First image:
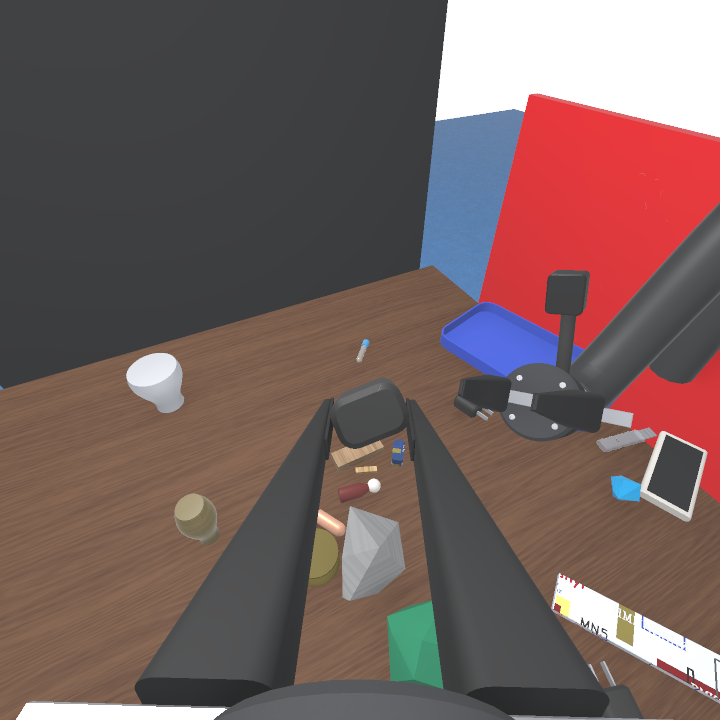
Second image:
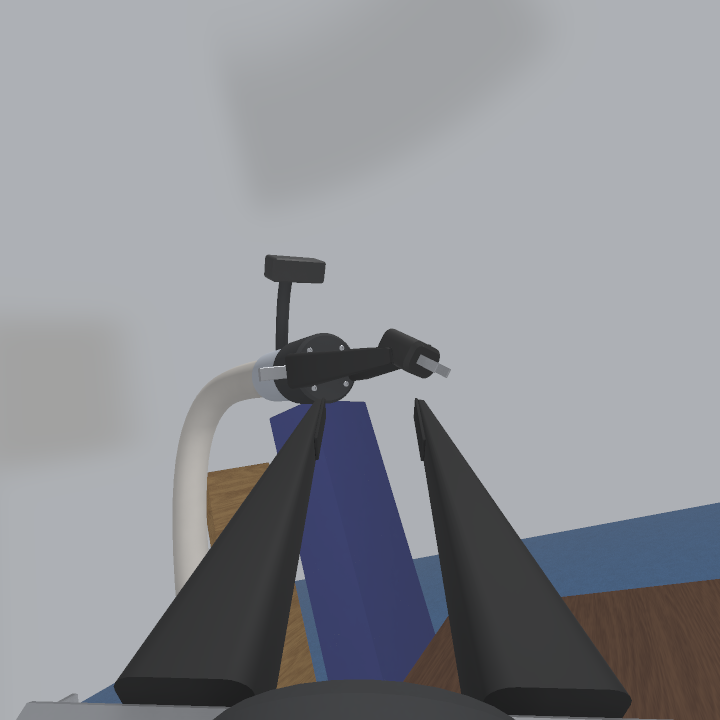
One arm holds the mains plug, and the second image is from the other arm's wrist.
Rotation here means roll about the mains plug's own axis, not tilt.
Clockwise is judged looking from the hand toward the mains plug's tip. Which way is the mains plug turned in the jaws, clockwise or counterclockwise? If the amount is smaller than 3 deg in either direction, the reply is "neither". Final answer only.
Counterclockwise
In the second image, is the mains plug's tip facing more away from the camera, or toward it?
Toward
